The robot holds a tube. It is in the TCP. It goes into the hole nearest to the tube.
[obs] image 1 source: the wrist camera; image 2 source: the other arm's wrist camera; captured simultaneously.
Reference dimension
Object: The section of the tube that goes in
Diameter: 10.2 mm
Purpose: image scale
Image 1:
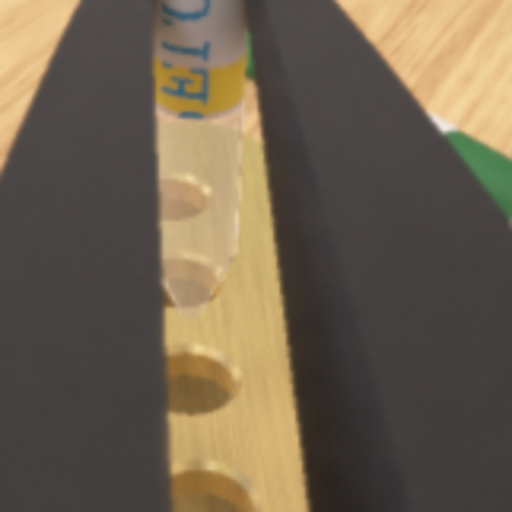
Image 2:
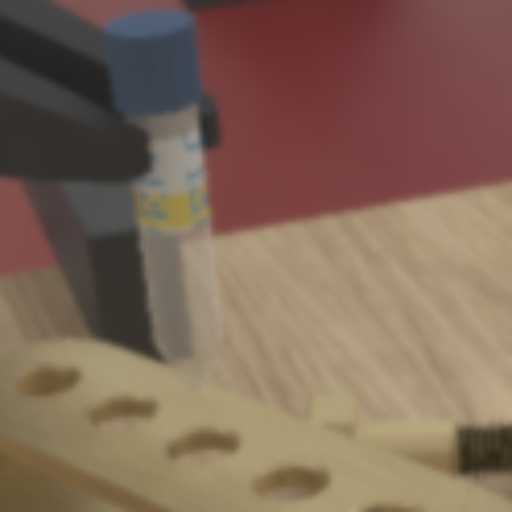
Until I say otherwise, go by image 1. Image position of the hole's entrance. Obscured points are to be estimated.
(188, 378)

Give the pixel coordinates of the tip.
(190, 312)

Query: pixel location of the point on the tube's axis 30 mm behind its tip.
(196, 82)

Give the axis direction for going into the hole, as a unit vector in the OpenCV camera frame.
[0.01, 0.91, 0.41]

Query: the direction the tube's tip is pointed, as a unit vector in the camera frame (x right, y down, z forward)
[0.00, 0.91, 0.41]

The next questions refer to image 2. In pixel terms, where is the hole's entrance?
(202, 444)

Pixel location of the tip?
(195, 390)

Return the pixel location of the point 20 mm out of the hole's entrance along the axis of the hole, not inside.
(188, 330)

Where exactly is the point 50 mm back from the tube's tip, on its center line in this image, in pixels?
(155, 77)

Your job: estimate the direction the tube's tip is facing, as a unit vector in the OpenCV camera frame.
[0.08, 0.84, 0.54]

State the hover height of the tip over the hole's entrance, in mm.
10 mm

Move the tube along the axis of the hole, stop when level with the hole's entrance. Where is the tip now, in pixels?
(202, 444)

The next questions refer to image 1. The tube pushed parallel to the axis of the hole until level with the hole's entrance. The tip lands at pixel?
(188, 378)

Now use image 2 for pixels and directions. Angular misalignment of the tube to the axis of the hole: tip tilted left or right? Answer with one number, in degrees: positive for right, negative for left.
0.1

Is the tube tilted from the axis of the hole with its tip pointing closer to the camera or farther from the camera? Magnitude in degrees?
Farther, 0.1°
